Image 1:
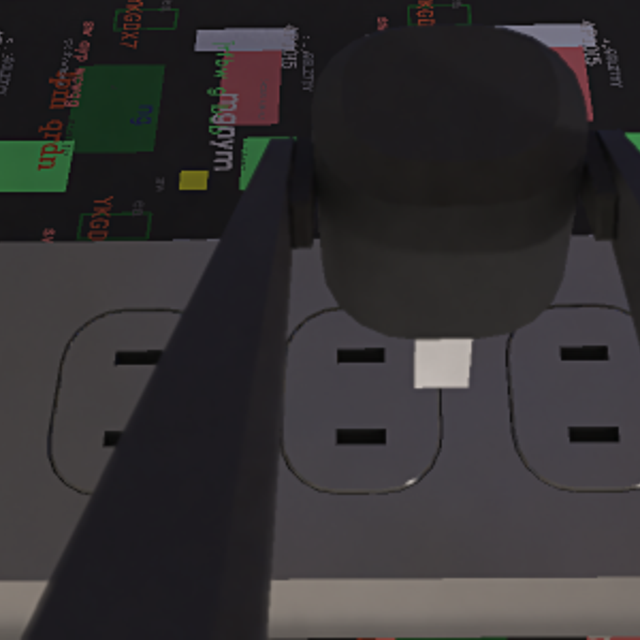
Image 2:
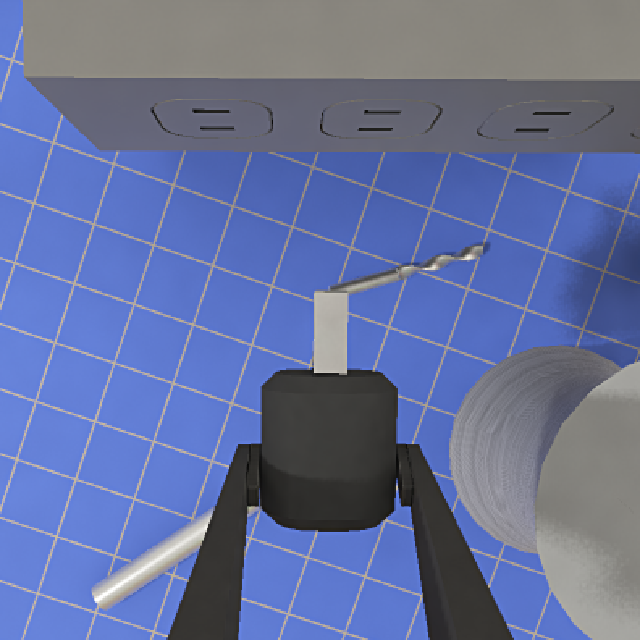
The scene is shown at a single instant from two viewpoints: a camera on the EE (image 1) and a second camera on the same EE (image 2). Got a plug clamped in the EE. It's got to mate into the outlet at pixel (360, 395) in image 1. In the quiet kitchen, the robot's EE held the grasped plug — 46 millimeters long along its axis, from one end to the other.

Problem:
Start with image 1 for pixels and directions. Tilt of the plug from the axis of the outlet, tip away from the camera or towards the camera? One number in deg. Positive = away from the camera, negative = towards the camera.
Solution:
-2

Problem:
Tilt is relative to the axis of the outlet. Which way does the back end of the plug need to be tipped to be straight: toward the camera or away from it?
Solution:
The back end needs to be tipped toward the camera.
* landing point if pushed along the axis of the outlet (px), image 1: (433, 453)
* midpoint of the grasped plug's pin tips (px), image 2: (330, 290)

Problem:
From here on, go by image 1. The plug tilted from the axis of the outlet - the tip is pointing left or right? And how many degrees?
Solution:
0°
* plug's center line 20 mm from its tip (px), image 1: (442, 241)
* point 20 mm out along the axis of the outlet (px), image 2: (378, 220)
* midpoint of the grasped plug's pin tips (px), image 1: (437, 335)

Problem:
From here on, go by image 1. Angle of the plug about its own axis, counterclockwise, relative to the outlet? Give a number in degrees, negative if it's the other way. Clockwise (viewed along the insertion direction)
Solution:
1
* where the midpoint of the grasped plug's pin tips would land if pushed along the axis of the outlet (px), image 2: (330, 108)

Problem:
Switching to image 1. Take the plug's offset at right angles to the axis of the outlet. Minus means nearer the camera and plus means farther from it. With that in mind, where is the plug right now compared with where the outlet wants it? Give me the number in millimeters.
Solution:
-9 mm

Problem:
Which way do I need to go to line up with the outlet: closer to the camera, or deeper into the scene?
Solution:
Deeper into the scene.
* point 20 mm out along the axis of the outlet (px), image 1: (357, 329)
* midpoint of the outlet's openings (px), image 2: (378, 121)
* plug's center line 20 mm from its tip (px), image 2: (329, 392)
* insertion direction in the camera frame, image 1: [0.02, 0.66, 0.75]

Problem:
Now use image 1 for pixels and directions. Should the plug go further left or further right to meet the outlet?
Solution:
left

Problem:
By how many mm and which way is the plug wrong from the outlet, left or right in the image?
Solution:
10 mm right
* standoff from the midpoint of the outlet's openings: 35 mm
